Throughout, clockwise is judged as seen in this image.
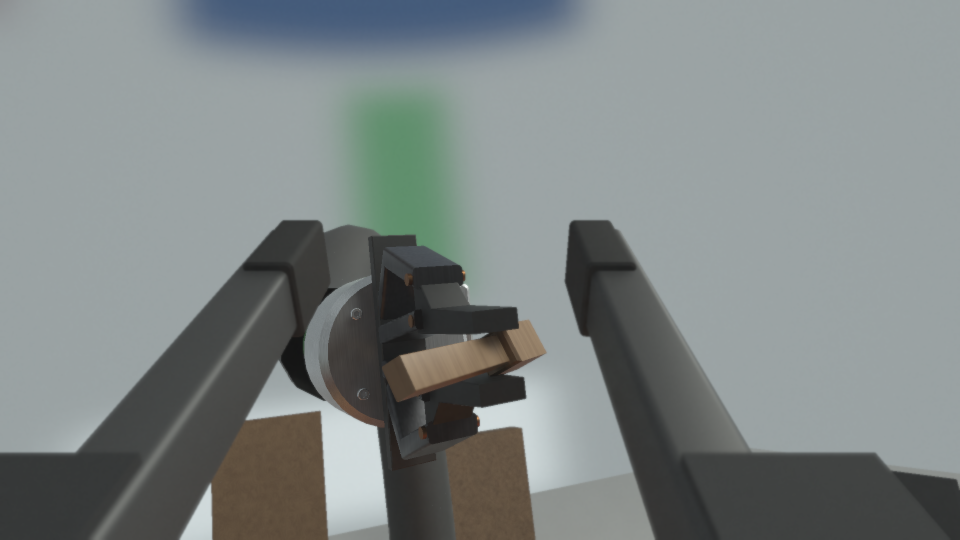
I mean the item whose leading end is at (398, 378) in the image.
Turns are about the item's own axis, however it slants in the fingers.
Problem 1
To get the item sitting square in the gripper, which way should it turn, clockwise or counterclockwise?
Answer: Clockwise
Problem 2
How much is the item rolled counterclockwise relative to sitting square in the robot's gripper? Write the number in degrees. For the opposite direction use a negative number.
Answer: 24
